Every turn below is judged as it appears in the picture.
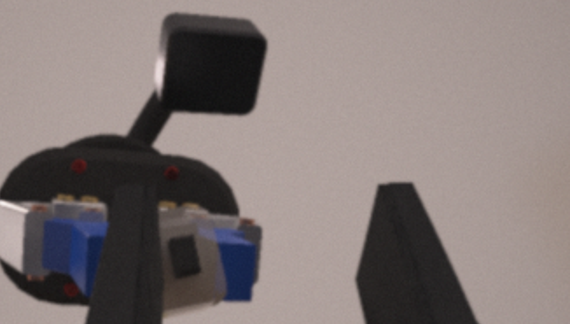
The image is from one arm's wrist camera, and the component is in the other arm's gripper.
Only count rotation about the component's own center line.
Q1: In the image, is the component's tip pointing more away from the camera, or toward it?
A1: Toward
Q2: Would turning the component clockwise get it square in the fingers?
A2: Yes
